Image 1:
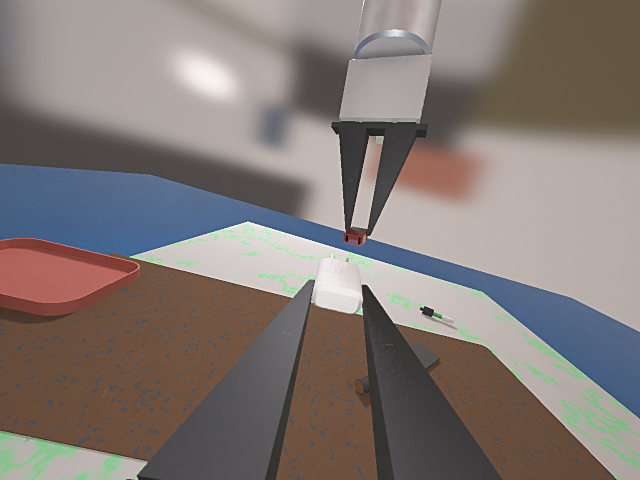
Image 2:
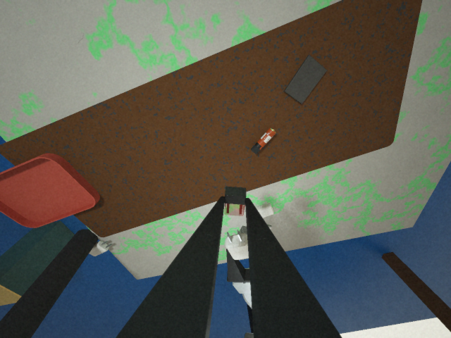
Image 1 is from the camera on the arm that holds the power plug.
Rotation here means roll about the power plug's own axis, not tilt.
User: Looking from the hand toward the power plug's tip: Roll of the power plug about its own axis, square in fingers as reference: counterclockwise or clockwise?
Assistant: clockwise

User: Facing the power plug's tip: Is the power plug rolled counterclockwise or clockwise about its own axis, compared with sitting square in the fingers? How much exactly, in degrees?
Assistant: 8.1° counterclockwise
